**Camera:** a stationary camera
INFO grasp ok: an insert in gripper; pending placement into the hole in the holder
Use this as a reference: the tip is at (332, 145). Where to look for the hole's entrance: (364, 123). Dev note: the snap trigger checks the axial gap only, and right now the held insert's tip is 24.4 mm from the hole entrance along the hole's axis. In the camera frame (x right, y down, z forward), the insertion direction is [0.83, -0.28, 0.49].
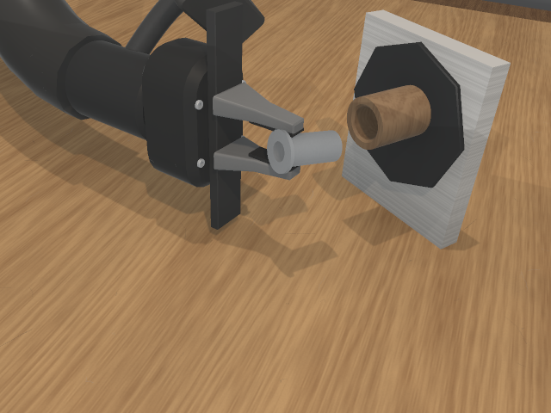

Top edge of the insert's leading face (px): (330, 130)
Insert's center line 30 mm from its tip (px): (285, 151)
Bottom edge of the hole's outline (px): (368, 140)
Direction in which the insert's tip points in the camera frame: [0.85, -0.14, 0.52]
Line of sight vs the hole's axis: 50°
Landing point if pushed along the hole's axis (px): (366, 135)
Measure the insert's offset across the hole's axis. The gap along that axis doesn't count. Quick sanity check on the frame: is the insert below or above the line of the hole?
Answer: Below
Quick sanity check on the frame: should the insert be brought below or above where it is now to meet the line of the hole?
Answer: Above
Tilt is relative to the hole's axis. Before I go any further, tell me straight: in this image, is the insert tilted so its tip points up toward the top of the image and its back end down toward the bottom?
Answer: No
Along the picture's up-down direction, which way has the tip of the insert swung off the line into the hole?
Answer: Downward
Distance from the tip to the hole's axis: 6.9 mm
